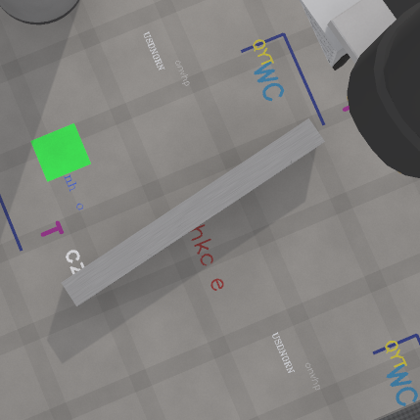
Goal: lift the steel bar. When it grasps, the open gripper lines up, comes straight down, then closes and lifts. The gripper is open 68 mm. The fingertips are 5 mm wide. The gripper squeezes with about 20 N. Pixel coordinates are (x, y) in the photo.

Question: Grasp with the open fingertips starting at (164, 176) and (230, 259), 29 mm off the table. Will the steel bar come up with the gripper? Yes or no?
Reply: No
